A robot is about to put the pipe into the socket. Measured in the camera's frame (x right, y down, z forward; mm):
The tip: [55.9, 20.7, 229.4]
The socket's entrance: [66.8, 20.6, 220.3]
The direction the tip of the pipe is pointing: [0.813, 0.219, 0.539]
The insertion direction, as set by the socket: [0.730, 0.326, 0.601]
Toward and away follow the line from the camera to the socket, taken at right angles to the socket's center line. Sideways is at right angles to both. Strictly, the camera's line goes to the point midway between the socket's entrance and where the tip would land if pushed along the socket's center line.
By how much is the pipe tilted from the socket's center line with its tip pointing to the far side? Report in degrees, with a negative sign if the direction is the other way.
-4

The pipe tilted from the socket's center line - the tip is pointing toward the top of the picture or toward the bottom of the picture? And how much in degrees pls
up, 8 degrees

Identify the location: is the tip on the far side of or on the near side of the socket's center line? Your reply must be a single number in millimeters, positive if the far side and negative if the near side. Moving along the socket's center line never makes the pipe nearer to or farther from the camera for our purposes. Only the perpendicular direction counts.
+13.0
